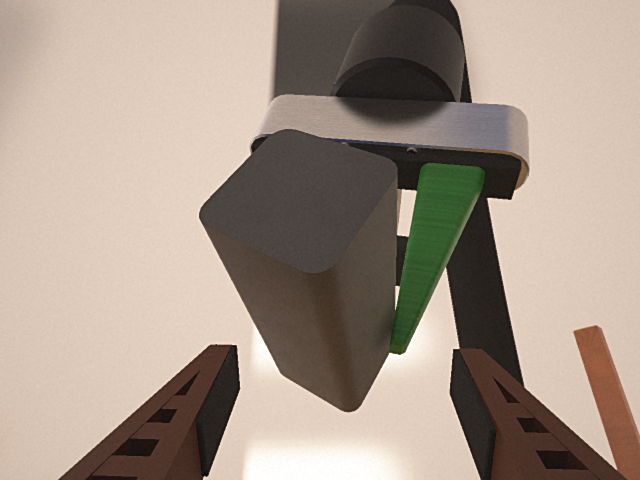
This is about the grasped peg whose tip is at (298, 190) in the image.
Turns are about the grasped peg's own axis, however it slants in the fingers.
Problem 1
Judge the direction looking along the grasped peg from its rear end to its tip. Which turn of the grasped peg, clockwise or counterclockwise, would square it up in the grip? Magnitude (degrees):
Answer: Clockwise, 17°
